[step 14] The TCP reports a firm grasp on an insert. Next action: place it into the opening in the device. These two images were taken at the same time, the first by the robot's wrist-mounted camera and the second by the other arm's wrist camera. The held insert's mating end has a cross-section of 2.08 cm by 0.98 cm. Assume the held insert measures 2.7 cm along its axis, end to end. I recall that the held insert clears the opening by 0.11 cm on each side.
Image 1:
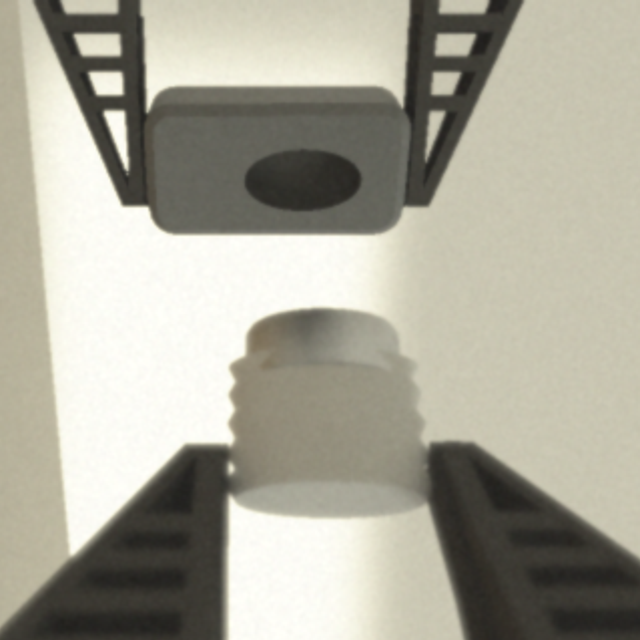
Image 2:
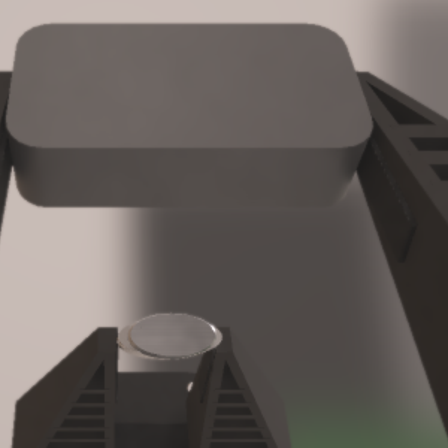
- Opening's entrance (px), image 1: [303, 180]
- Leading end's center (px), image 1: [321, 331]
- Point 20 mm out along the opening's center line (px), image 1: [309, 216]
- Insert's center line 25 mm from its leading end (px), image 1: [329, 485]
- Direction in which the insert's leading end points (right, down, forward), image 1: [0.00, -0.83, 0.56]
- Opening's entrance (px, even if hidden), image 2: [208, 143]
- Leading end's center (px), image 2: [172, 334]
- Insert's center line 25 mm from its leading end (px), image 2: [163, 341]
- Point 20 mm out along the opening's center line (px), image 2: [197, 212]
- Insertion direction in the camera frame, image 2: [0.00, -0.70, -0.72]
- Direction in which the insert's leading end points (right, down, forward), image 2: [0.01, -0.39, -0.92]
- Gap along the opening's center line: 68.4 mm
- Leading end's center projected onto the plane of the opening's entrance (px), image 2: [199, 147]
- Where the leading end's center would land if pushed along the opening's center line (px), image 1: [295, 176]

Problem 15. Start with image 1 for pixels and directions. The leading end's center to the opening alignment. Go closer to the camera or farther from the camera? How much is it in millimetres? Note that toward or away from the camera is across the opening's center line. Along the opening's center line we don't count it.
Farther, 1.2 mm

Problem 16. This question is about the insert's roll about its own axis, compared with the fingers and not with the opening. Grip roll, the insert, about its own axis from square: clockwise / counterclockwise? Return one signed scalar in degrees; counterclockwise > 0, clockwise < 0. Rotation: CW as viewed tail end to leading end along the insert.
0.1

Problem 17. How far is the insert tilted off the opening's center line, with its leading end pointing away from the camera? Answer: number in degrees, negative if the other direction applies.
-20.5

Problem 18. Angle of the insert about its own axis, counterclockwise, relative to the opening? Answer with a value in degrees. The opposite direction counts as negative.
0.0

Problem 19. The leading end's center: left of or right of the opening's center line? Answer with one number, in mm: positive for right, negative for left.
-1.3

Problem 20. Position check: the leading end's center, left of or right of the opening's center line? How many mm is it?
Left, 1.3 mm
